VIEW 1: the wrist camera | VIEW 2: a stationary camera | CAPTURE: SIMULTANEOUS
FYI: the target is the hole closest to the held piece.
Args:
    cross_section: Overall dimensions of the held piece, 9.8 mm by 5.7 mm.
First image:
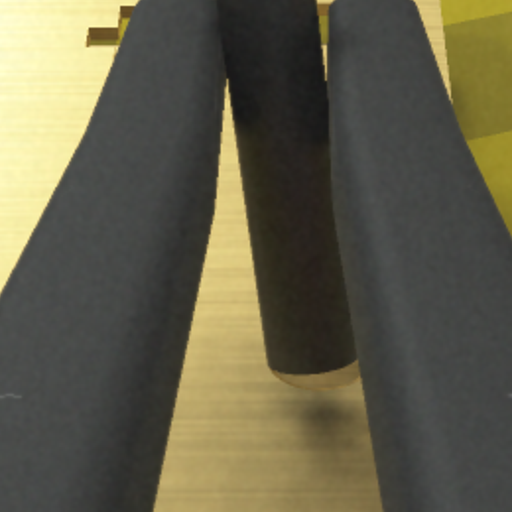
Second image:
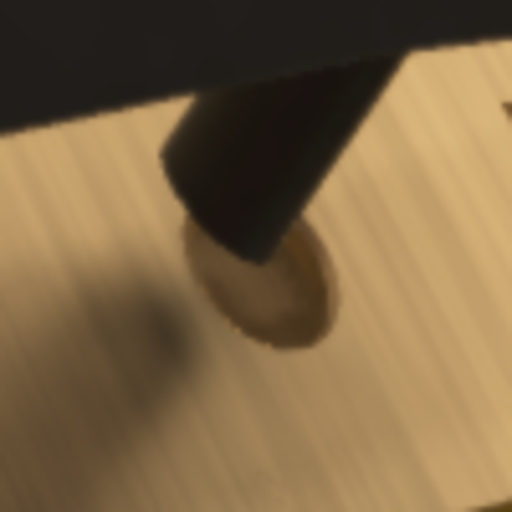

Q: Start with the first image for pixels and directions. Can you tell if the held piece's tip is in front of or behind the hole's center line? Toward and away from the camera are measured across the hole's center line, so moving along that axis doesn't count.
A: in front

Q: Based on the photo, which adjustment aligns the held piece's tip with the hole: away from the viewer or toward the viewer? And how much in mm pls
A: away, 3 mm

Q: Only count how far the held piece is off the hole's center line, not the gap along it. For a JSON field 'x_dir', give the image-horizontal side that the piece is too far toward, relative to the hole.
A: left

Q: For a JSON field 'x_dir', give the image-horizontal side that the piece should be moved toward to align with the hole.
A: right

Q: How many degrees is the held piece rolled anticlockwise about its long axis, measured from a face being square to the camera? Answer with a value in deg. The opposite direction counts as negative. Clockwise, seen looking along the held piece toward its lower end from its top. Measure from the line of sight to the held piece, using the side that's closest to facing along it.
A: -5

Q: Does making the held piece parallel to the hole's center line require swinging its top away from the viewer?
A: no

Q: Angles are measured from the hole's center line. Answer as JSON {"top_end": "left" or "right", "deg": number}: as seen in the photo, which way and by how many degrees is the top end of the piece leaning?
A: {"top_end": "left", "deg": 8}

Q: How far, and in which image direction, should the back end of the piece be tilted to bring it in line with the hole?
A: 8° to the right
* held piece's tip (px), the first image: (312, 358)
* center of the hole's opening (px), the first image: (319, 357)
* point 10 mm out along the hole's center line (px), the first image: (321, 309)
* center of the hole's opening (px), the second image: (261, 264)
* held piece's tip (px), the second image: (216, 202)
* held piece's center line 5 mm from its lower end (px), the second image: (263, 131)
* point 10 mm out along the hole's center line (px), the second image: (283, 146)
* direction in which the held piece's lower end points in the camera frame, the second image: [-0.46, 0.80, 0.38]
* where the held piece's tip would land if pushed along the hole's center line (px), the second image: (204, 265)
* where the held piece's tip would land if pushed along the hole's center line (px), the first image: (312, 382)
